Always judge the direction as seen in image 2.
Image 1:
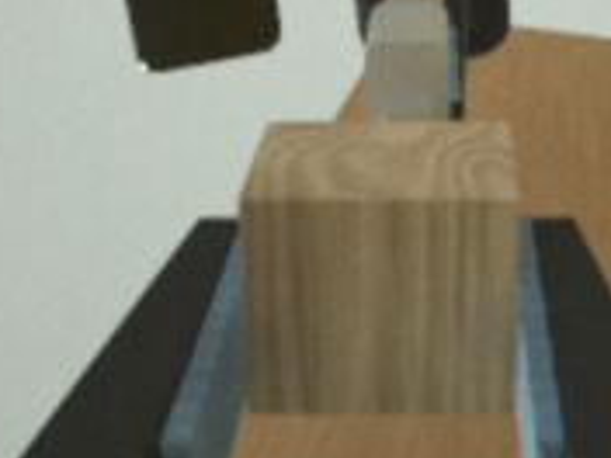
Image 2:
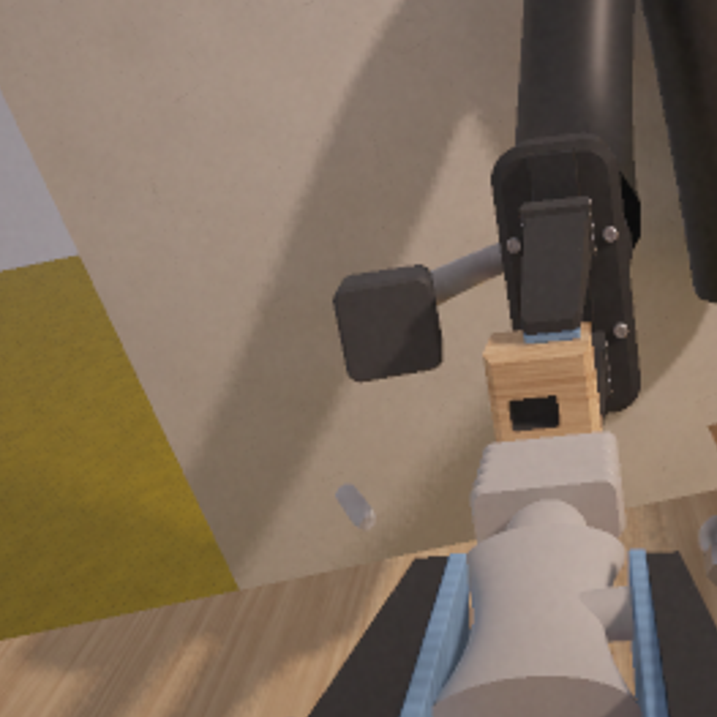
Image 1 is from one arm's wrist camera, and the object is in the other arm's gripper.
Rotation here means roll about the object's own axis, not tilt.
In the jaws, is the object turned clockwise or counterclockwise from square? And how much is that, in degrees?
5° counterclockwise
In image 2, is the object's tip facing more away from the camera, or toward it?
away
